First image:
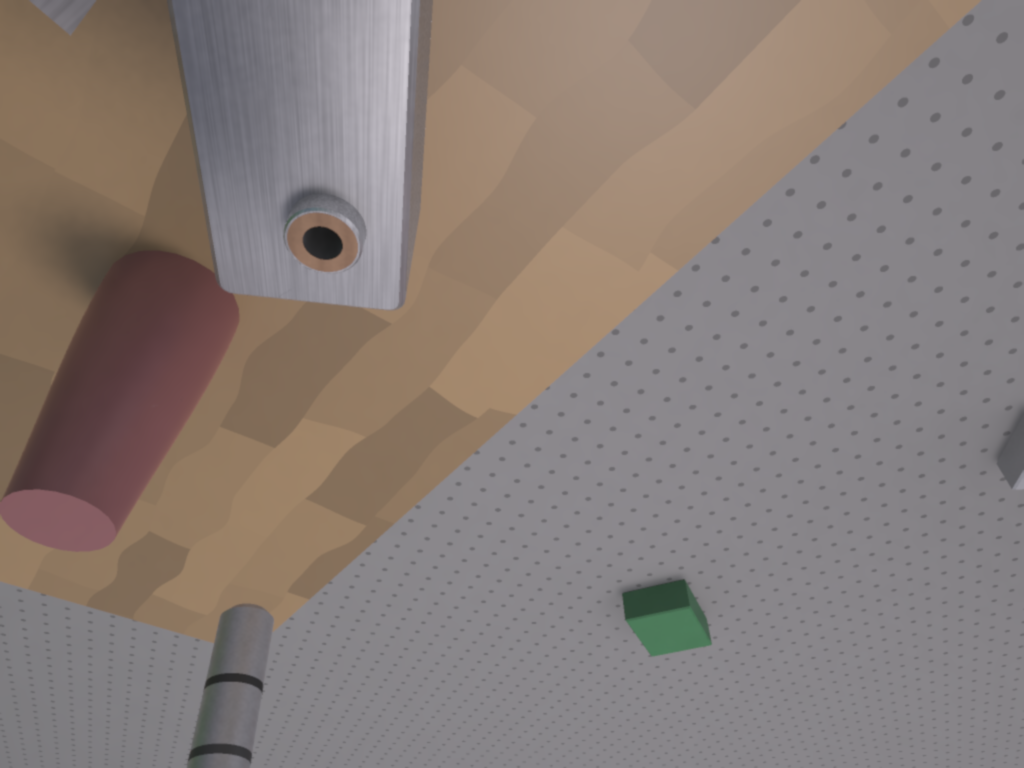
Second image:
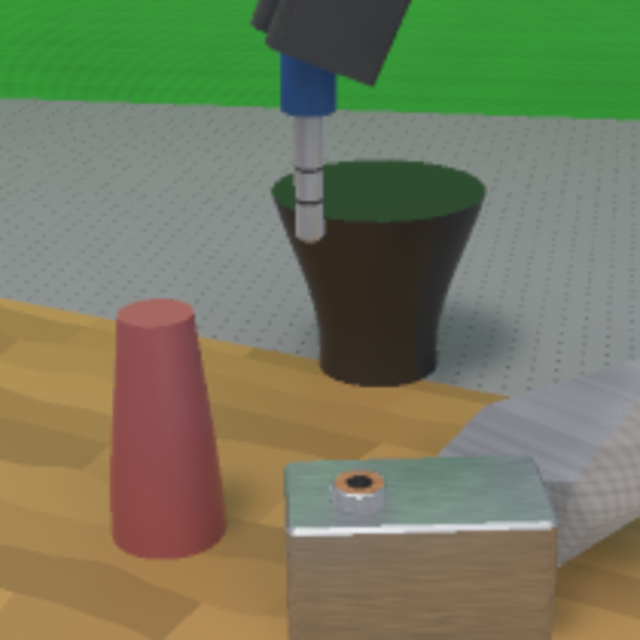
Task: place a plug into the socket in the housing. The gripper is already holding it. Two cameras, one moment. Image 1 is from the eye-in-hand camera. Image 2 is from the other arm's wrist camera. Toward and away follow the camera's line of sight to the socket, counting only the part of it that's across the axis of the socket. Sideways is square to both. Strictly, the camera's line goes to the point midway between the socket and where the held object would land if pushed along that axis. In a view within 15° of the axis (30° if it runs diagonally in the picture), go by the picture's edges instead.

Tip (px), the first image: (248, 612)
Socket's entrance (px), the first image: (322, 243)
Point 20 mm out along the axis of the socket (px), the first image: (299, 316)
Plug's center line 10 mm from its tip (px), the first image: (232, 693)
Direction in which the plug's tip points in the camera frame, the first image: [-0.08, -0.70, 0.71]
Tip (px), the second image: (309, 238)
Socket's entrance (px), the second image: (359, 482)
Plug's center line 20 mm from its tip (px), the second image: (309, 153)
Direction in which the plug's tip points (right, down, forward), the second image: [0.01, 0.89, 0.45]
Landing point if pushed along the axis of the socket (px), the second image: (313, 487)
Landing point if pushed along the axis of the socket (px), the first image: (336, 294)
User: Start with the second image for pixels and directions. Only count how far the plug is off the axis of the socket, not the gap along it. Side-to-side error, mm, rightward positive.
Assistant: -11 mm
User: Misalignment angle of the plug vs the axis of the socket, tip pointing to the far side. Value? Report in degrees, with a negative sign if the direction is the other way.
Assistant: 4.3
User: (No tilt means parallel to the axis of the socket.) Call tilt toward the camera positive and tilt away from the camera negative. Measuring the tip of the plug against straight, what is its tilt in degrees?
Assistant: -4.3°
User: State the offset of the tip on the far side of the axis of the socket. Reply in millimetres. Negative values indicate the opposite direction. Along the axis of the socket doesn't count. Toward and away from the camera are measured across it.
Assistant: -3
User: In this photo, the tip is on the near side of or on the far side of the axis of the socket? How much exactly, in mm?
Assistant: 3 mm to the near side
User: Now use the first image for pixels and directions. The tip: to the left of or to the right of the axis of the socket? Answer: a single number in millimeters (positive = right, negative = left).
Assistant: 5
